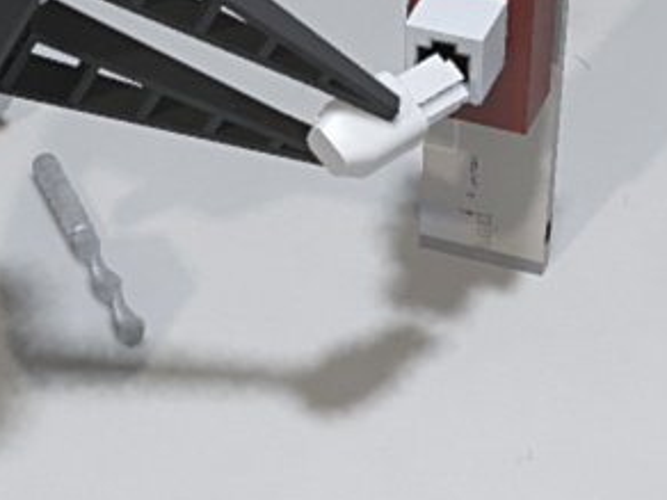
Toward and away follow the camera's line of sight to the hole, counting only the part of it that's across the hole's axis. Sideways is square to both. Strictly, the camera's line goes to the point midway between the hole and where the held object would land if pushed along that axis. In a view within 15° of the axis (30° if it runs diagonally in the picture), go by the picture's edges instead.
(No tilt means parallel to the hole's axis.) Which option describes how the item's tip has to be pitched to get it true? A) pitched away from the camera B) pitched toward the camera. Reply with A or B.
A
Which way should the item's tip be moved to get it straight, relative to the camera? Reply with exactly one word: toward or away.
away
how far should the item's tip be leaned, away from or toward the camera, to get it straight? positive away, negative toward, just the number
+12.4°
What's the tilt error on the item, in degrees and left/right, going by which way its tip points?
22.1° right
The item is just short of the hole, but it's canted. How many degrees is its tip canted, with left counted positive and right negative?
-22.1°
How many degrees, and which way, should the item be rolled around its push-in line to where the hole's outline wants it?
29.3° counterclockwise.
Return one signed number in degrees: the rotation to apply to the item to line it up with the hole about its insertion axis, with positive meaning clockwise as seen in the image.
-29.3
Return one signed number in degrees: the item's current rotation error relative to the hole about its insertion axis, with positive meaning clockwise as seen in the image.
29.3
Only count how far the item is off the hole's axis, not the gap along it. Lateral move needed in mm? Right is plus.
-3.0 mm
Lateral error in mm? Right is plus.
3.0 mm
